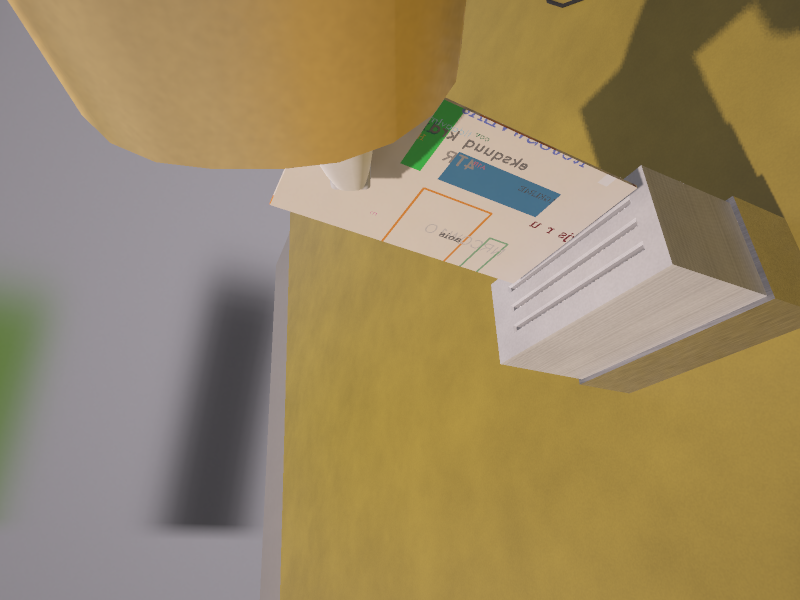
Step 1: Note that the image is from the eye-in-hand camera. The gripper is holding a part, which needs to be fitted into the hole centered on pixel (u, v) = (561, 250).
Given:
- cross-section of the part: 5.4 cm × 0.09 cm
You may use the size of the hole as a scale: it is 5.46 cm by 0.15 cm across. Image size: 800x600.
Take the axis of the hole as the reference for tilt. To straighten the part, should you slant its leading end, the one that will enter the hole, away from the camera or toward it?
away
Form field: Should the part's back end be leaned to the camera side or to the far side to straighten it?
The back end should be leaned 2.0° to the camera side.
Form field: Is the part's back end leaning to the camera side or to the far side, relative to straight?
The back end leans 2.0° to the far side.
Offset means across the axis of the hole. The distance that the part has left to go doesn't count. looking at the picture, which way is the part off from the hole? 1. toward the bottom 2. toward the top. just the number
2
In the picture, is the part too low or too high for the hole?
It's too high in the picture.
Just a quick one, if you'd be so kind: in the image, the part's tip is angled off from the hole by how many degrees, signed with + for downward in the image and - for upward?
+2.4°
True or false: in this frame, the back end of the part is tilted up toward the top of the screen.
True
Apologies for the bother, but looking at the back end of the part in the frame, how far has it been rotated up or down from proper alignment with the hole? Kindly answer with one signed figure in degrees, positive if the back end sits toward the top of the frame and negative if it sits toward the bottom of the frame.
+2.4°
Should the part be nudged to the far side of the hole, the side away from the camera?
Yes
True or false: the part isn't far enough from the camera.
True
